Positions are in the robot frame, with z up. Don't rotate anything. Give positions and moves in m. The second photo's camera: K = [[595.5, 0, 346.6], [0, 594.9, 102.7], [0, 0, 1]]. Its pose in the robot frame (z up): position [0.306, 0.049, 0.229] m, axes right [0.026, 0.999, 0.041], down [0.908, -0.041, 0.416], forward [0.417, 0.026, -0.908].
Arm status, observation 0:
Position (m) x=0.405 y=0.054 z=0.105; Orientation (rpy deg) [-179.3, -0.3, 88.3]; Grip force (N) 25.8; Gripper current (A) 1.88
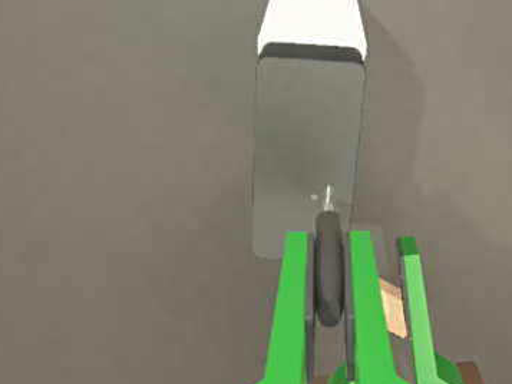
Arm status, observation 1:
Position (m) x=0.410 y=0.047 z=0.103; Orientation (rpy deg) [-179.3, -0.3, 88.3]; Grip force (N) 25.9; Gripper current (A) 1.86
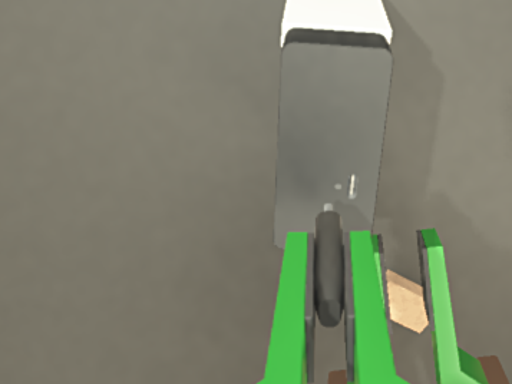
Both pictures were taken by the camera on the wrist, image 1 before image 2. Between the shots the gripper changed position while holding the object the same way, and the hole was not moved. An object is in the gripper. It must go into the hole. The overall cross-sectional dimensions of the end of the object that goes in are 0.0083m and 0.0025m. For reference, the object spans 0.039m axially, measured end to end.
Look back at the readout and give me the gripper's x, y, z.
x=0.410 y=0.047 z=0.103
